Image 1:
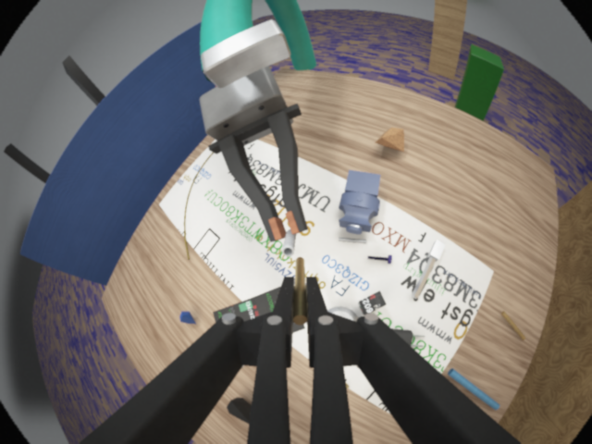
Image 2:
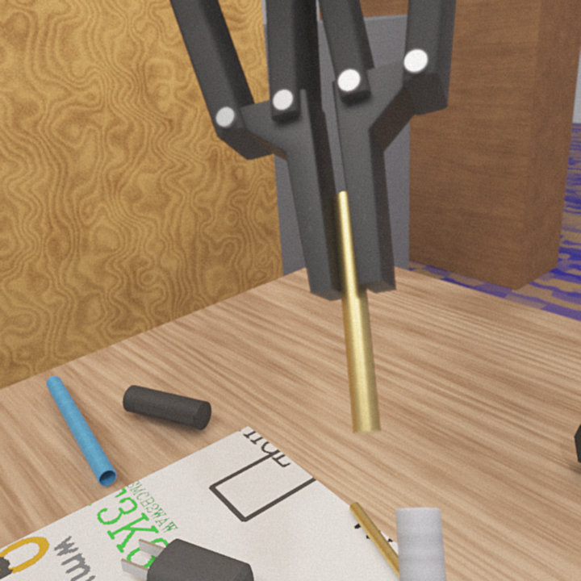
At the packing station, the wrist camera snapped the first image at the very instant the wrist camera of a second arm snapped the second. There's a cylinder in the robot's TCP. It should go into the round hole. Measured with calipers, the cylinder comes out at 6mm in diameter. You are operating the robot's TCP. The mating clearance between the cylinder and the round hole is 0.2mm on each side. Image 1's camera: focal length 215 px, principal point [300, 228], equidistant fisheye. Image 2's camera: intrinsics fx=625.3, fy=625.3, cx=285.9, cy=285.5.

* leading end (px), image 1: [300, 260]
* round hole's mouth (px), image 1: [288, 251]
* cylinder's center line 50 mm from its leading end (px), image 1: [300, 311]
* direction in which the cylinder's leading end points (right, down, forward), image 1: [0.00, -0.32, 0.95]
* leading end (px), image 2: [367, 432]
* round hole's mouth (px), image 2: [417, 508]
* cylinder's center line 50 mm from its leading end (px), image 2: [347, 220]
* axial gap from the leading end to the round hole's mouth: 15.3 mm
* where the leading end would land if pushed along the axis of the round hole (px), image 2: [370, 509]
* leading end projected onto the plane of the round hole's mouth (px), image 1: [300, 250]
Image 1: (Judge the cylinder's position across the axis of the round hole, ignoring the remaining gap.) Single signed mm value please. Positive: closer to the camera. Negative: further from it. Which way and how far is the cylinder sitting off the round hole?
2.6
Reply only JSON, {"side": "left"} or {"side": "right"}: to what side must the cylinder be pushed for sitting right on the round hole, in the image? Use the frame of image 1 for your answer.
{"side": "left"}
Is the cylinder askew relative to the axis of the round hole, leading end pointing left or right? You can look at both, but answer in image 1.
left
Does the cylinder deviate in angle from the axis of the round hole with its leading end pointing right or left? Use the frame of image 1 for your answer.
left
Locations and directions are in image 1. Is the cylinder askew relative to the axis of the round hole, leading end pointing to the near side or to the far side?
far side
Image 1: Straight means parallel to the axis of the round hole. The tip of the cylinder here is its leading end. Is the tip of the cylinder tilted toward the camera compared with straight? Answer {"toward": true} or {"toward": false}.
{"toward": false}
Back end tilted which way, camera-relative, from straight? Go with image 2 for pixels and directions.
Toward the camera.
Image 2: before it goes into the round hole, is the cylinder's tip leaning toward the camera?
no
